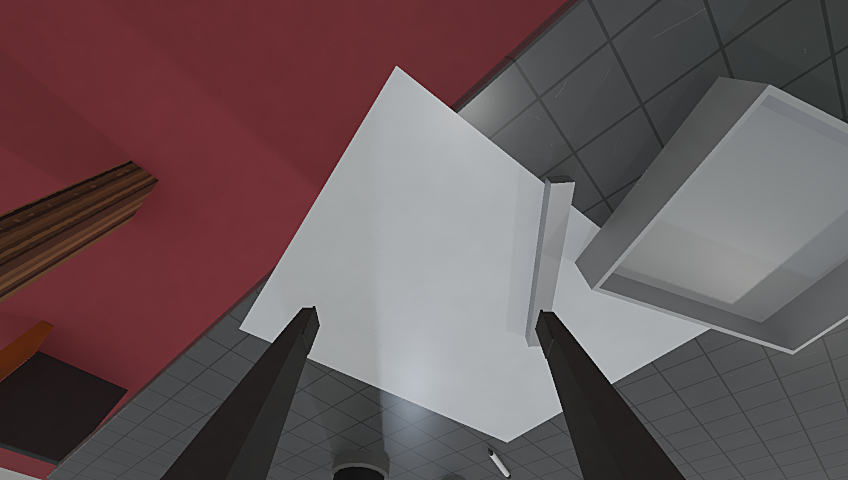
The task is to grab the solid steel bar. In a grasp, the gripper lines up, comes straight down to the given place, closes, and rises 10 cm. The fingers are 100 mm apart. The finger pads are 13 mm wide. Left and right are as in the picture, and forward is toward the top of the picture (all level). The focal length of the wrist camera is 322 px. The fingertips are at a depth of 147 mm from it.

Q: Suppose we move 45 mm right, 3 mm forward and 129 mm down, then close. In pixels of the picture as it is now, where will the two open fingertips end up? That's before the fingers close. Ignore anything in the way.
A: [422, 192] and [550, 193]

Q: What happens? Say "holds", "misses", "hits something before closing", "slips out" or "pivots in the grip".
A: hits something before closing

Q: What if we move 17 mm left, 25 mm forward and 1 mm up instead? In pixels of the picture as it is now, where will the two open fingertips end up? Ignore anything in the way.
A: [266, 272] and [508, 276]

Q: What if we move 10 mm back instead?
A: [321, 330] and [533, 333]

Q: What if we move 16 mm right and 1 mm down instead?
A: [352, 315] and [571, 318]

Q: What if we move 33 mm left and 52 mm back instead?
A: [274, 382] and [457, 386]
